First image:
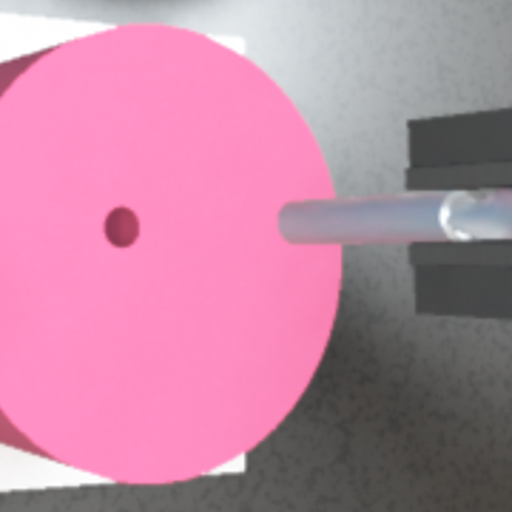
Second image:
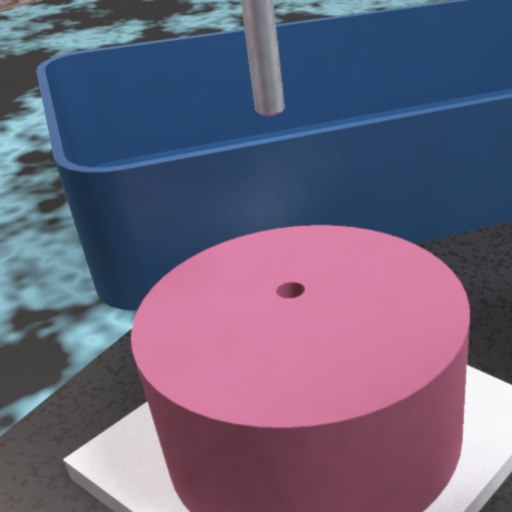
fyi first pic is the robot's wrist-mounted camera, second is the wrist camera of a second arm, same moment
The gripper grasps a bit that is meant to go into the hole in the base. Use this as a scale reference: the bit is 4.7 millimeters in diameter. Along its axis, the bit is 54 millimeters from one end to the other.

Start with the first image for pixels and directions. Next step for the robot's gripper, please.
It's lined up and straight, so slide it straight in.
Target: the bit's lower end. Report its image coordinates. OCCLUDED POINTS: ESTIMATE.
[291, 222]
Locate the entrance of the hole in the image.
[122, 227]
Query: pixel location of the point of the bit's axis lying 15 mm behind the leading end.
[390, 219]
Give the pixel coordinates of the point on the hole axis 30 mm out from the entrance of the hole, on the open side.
[260, 223]
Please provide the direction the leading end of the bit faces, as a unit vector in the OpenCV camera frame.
[-0.44, 0.06, 0.90]
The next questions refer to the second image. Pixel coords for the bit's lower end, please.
[270, 111]
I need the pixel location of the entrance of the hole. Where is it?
[290, 290]
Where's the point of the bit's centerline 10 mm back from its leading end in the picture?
[262, 47]
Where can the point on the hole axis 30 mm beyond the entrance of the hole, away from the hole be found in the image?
[272, 141]
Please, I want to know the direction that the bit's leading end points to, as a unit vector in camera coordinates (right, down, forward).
[0.01, 0.79, 0.61]
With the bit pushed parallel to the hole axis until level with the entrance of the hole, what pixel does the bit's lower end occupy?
[292, 290]
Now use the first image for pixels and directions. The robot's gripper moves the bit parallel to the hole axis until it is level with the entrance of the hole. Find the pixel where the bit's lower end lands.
[124, 227]
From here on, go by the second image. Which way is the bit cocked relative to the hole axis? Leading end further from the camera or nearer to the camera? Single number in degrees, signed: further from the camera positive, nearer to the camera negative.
0
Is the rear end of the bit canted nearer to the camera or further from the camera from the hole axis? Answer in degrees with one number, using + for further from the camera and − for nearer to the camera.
0
